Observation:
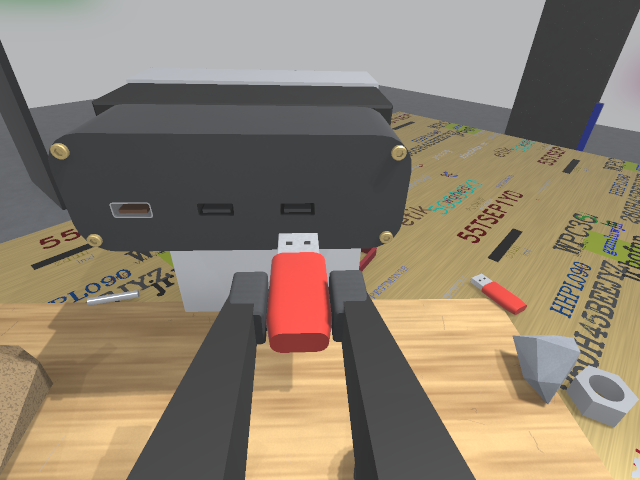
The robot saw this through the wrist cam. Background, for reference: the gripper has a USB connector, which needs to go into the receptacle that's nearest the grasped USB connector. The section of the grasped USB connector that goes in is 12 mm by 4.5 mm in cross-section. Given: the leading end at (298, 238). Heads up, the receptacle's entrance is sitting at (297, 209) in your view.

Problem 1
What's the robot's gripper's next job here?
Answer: It's lined up and straight, so push it straight in.
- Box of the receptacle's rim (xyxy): [279, 203, 315, 215]
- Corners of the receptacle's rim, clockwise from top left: (279, 203), (315, 203), (314, 215), (280, 215)
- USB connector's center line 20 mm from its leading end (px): (298, 280)
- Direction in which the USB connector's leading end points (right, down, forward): [-0.06, -0.56, 0.83]
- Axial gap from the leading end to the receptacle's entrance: 19.0 mm
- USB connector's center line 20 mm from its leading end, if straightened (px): (298, 280)
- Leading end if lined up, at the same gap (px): (297, 238)
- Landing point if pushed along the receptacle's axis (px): (297, 209)
